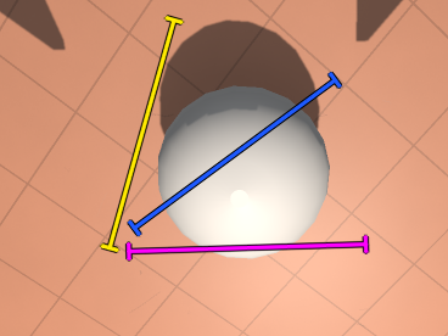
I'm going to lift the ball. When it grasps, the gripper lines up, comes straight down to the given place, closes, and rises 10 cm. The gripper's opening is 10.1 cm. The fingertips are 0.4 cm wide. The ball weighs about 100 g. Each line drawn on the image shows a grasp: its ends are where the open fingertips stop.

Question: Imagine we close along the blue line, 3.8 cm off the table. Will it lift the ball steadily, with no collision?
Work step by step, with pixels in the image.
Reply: Open fingertips: [134, 228] and [335, 80]
Way in: clear.
The fingers overlap it by 3.0 cm from their tips.
Width at the pads: 6.6 cm
Once gripped, the pads press on it about 20° from head-on.
Weight: about 100 g
Center of mass: [244, 173], 0.9 cm horizontally from the middle of where it's gripped
The pads can hold that.
Answer: Yes.
